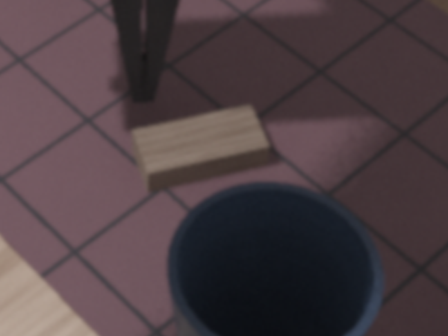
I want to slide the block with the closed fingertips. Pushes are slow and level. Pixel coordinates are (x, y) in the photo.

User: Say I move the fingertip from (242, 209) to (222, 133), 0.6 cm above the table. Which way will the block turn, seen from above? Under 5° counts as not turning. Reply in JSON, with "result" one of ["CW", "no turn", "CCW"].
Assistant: {"result": "CCW"}
